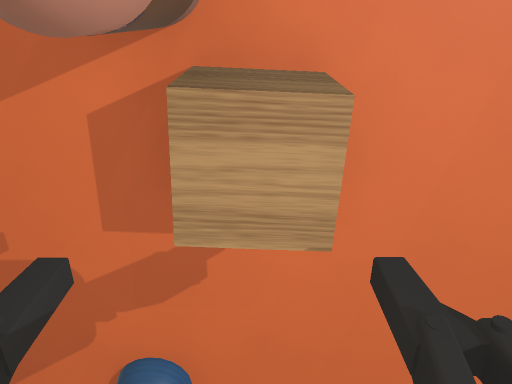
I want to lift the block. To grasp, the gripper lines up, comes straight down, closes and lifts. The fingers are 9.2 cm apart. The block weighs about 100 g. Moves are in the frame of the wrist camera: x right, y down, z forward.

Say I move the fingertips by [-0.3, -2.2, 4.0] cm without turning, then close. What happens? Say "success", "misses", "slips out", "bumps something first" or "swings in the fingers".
success

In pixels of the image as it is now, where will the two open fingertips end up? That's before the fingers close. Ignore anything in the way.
[110, 196] and [334, 196]

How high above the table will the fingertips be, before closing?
2.8 cm
